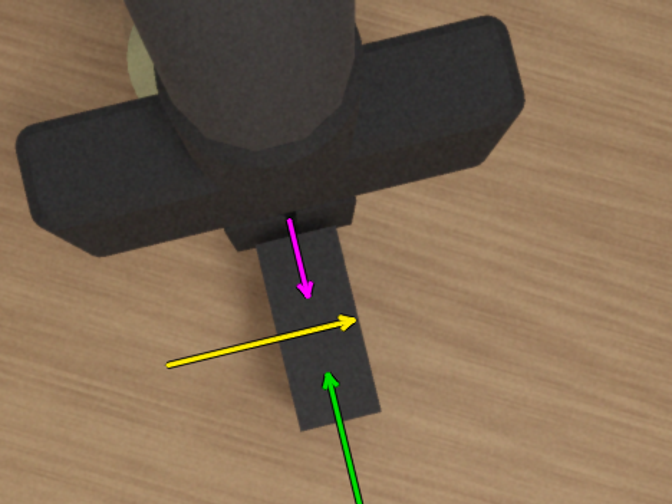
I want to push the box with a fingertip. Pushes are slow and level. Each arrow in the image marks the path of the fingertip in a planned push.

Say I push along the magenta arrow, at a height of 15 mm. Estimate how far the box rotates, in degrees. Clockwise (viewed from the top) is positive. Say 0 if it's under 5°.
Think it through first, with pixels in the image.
The push goes from (289, 220) to (307, 295).
In the image, it goes mostly down.
The center of mass is at (318, 334).
The push's line passes through the center of mass.
Pushing down, through the center of mass, slides it with almost no turn.
Answer: 0
